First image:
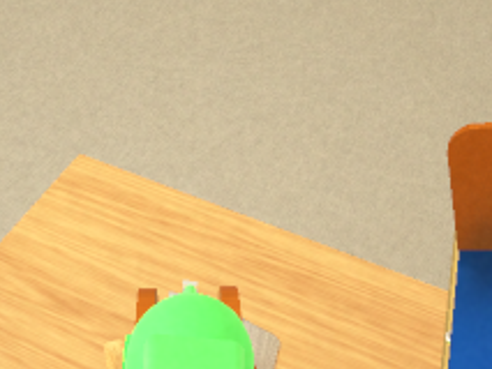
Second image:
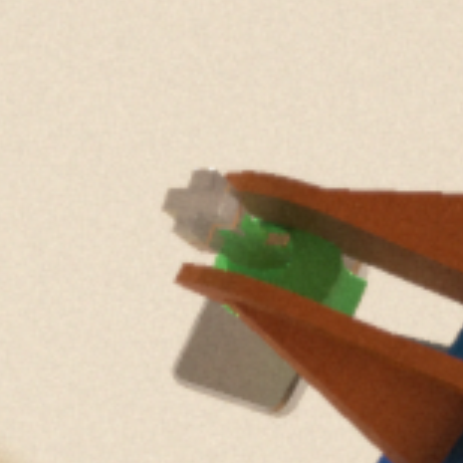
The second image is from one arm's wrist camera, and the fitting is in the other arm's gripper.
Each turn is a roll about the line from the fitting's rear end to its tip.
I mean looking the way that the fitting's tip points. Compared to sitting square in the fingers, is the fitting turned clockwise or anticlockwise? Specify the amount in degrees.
Clockwise, 6.8 degrees
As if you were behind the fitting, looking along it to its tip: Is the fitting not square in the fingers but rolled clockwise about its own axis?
Yes
